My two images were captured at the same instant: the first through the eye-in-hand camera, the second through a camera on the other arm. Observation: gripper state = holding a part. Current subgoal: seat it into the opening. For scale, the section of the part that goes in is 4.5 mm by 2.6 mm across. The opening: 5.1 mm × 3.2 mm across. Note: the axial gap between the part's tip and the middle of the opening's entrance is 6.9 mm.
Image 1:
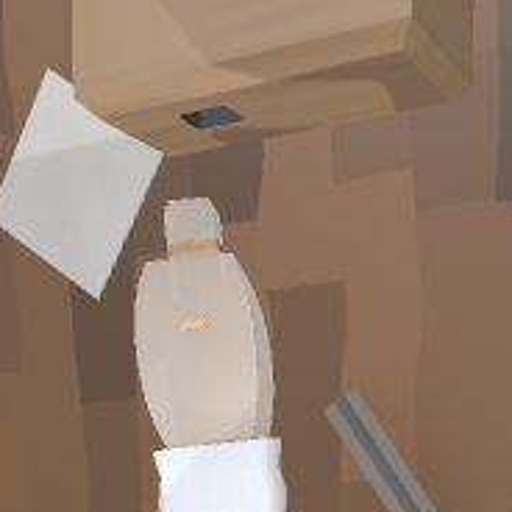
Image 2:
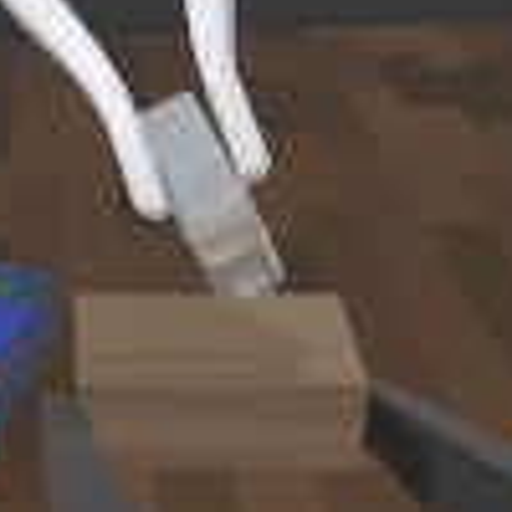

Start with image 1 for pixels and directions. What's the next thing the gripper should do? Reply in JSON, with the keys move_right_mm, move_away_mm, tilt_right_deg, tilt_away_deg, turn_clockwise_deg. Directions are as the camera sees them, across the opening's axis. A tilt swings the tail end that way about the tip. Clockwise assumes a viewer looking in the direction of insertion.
{"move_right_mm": 1.8, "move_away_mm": -1.8, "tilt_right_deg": -6, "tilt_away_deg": 4, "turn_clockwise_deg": -24}
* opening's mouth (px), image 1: x=211, y=117
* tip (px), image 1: x=190, y=203
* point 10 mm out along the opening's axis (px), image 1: x=212, y=233
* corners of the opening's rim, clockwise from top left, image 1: x=176, y=115, x=224, y=105, x=246, y=119, x=199, y=129
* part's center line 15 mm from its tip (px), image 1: x=209, y=369
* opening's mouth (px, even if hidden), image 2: x=244, y=323
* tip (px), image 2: x=258, y=297
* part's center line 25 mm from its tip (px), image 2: x=214, y=210
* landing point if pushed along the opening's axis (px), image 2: x=265, y=325
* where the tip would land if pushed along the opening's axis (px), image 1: x=190, y=124

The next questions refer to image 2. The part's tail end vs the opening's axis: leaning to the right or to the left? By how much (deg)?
left, 7°
